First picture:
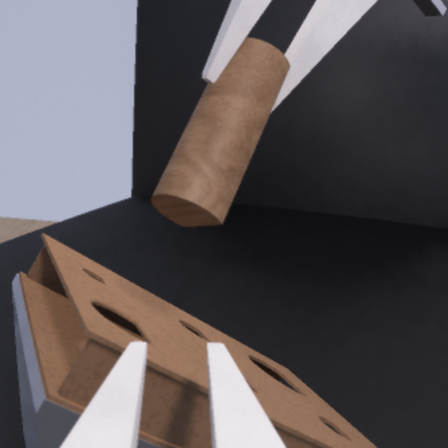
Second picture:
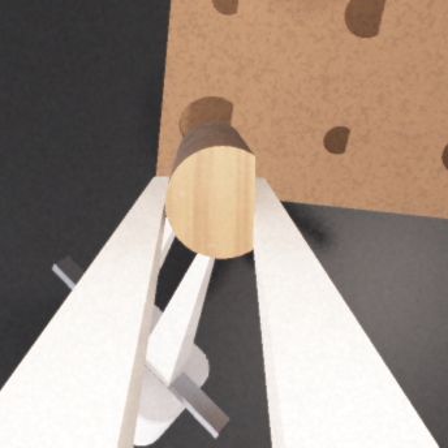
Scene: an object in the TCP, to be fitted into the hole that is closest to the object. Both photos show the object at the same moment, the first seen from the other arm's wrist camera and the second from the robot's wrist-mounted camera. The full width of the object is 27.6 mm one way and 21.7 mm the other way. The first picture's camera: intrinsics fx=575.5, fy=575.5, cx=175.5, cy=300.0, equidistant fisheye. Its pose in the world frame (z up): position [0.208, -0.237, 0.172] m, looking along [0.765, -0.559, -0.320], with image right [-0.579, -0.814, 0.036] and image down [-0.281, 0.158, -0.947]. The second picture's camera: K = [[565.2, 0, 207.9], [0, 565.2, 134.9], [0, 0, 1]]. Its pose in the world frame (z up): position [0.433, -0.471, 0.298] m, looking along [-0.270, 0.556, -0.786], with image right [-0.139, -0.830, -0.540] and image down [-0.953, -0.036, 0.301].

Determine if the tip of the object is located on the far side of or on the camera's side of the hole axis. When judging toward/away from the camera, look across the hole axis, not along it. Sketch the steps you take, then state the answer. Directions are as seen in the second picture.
The second picture: tip at (213, 159), hole at (212, 126)
The first picture: tip at (186, 214), hole at (126, 322)
Let g be the gap along the axis, d the offset away from the second picture's camera, and s the offset to the right in the second picture
s ≈ 0.9 mm
In the second picture it looks 12.1 mm out along the axis: 0.41 g + 0.91 d = 12.1
In the first picture it looks 43.1 mm out along the axis: 0.98 g - 0.16 d + 0.09 s = 43.1
Solving: g = 42.9 mm, d = -6.0 mm
So: Camera's side
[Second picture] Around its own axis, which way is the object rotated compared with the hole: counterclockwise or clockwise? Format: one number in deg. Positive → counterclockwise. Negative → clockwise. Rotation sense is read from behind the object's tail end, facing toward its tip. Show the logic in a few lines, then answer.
Across its tip, its midline runs from (184, 159) to (243, 159)
Matched to the hole, that would run from (184, 155) to (242, 162)
So it's rolled about 6° counterclockwise
So: +6
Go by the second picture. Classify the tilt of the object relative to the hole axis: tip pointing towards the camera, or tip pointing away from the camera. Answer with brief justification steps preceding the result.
If it were straight, the object would be seen about 27° from end-on
It's seen about 8° from end-on
Its tail end leans 27 - 8 = 19° towards the camera, so its tip points away from the camera
So: Away
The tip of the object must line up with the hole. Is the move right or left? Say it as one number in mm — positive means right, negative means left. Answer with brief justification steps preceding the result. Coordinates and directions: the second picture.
Tip at (213, 159), hole at (212, 126)
Gap along the axis ≈ 42.8 mm
Pushed straight in, it lands at (214, 113)
Its miss has a component of 2.1 px right
Scale that way ≈ 2.27 px/mm
Offset = 2.1 / 2.27 = 0.9 mm
So: -0.9
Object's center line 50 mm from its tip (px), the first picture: (238, 104)
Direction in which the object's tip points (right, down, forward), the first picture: [-0.40, 0.90, -0.19]
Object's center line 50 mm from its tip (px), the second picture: (218, 184)
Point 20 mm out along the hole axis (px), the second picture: (211, 146)
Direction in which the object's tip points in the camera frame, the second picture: [-0.02, -0.10, 0.99]
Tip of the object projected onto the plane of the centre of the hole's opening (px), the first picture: (123, 316)
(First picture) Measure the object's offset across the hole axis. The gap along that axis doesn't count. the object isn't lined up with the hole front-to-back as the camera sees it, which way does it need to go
forward, toward the camera
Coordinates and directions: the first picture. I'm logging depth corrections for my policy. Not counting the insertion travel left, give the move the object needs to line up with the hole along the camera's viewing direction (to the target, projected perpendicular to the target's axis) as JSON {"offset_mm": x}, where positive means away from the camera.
{"offset_mm": -5.7}
